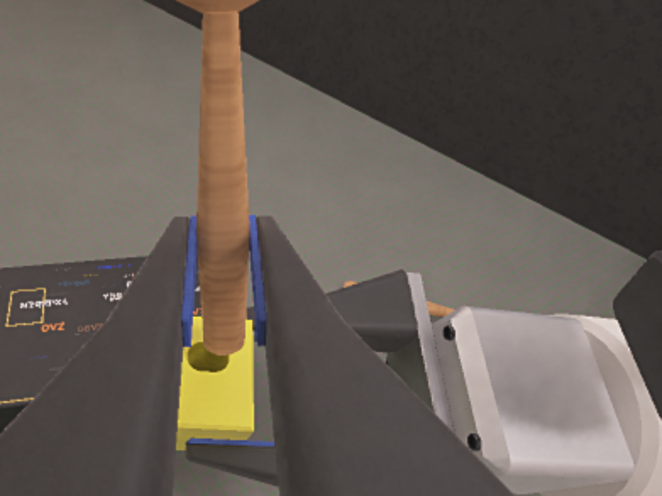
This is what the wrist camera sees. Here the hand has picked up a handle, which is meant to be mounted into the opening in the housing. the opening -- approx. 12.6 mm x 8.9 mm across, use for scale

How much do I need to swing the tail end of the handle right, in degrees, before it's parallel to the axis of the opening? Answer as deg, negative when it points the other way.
10
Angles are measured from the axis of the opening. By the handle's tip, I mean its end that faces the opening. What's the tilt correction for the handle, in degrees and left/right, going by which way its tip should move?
10° left
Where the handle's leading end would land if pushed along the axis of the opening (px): [221, 355]
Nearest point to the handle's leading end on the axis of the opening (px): [210, 348]
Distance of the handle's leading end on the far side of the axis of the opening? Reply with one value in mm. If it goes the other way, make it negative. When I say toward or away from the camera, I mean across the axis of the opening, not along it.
2
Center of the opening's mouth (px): [208, 356]
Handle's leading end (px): [224, 347]
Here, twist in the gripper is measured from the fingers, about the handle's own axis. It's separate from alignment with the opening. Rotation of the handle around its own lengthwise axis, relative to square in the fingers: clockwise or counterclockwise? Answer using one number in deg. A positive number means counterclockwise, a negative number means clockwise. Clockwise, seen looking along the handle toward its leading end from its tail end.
3
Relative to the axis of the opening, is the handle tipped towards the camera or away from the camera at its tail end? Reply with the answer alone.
Away
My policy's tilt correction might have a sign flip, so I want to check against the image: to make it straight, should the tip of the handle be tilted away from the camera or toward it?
The tip should be tilted away from the camera.
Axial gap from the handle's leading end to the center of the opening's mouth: 7 mm
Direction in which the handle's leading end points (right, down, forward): [0.02, 0.68, 0.73]
